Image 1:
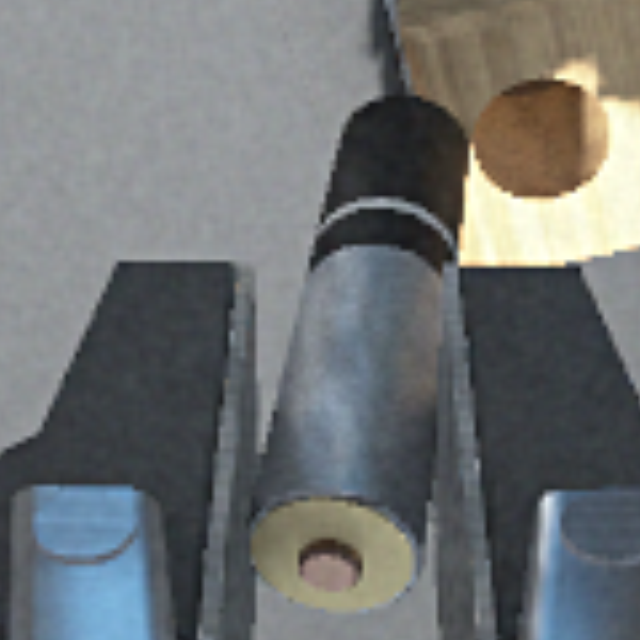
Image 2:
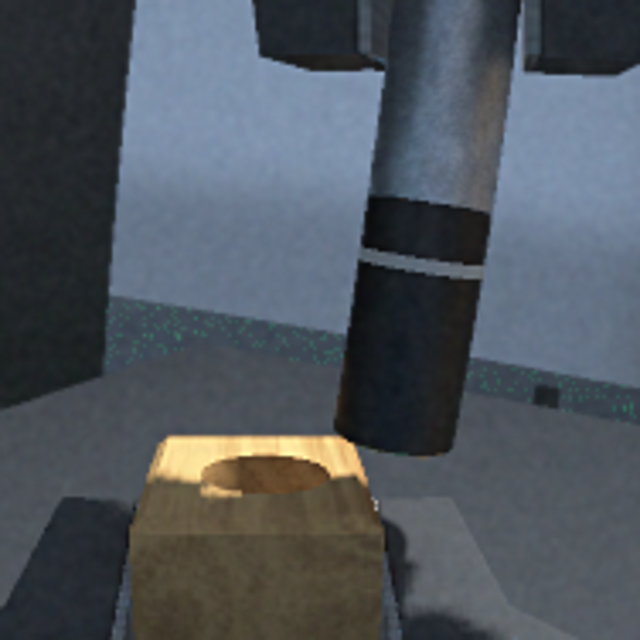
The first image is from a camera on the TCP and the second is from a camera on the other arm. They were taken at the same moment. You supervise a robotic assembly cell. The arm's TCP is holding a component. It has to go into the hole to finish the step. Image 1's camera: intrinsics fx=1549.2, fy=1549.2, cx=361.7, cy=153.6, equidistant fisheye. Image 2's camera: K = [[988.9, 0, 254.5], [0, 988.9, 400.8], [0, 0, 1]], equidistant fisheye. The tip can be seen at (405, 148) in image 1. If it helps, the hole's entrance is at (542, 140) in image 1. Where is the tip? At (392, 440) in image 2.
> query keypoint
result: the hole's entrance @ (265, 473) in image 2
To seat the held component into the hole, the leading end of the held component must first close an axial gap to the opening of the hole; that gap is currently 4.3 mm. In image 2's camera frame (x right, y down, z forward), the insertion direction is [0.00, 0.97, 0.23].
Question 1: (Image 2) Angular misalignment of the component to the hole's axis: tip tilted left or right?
Left
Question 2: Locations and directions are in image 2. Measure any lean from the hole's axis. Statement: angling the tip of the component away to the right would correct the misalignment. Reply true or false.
true
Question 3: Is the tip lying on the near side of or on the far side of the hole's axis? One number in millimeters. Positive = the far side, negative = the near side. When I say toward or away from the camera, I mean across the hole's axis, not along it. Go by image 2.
-3.6
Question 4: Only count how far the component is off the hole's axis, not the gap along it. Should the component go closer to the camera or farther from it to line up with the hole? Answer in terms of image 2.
Farther
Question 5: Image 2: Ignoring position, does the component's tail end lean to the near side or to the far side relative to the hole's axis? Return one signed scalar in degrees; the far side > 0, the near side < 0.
1
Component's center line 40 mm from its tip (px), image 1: (340, 508)
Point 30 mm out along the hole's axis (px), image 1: (589, 362)
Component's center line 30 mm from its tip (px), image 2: (446, 88)
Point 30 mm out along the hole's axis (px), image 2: (265, 135)
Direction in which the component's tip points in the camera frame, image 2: [-0.13, 0.97, 0.22]
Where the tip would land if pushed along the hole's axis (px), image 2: (390, 488)
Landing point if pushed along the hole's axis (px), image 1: (403, 122)
